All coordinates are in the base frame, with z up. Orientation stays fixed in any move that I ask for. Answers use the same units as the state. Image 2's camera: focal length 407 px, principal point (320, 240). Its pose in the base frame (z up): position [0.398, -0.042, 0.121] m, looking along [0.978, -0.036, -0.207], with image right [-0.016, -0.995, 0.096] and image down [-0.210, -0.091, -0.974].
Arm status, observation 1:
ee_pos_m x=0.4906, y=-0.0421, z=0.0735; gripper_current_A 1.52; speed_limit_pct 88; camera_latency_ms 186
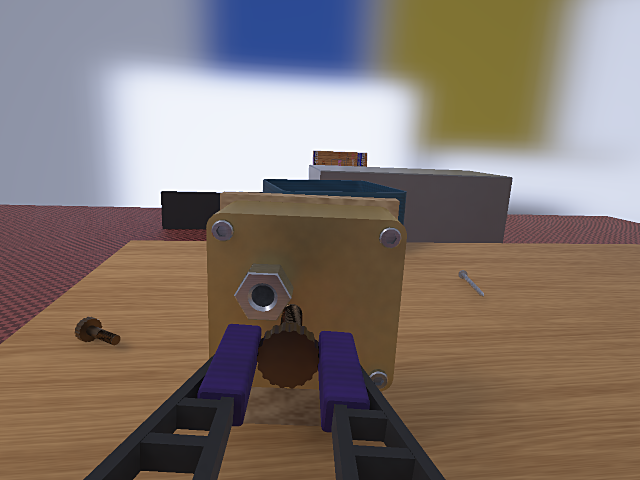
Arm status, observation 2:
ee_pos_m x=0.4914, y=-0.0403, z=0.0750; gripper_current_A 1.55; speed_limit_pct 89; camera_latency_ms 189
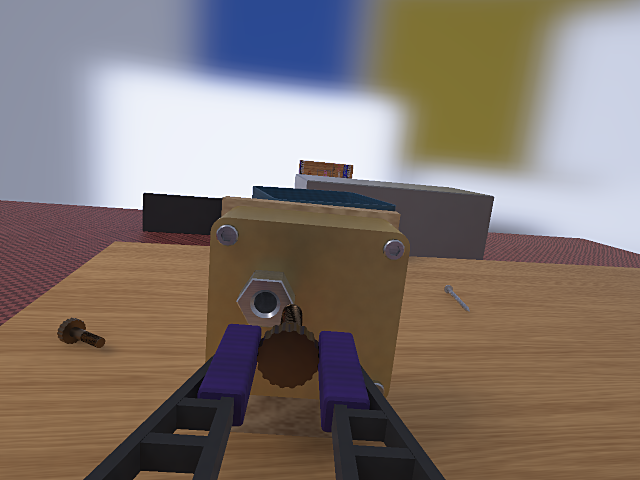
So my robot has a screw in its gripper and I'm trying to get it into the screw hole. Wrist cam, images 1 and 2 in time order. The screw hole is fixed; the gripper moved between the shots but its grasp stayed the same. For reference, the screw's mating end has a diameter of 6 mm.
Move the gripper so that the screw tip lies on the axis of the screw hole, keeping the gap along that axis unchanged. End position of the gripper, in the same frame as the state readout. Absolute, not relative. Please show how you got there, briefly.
Now at x=0.4914, y=-0.0403, z=0.0750
Move by x=-0.0001, y=0.0085, z=-0.0004
x: 0.4914 - 0.0001 = 0.4913
y: -0.0403 + 0.0085 = -0.0318
z: 0.0750 - 0.0004 = 0.0746
Answer: x=0.4913, y=-0.0318, z=0.0746

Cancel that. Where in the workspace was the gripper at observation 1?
x=0.4906, y=-0.0421, z=0.0735
